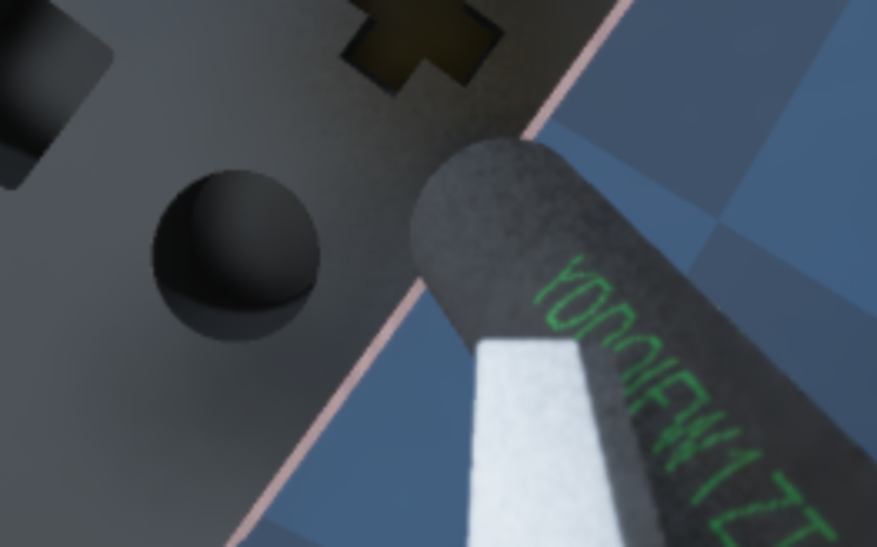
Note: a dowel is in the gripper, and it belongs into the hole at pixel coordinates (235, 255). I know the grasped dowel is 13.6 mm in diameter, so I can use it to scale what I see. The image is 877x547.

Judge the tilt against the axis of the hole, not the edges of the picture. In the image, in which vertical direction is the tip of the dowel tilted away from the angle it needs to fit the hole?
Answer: Up

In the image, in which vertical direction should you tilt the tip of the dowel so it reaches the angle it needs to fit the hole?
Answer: Down

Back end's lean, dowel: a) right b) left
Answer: a

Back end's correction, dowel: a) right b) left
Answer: b

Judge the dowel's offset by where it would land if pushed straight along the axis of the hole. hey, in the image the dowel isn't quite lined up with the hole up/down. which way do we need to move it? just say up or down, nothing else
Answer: down

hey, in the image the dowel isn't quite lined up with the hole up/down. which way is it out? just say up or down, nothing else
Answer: up

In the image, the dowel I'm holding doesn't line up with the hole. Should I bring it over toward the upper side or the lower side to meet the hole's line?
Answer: lower

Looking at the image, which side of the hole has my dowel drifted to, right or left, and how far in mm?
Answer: Right, 20.4 mm

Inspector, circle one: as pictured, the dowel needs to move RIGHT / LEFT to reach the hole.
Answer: Left
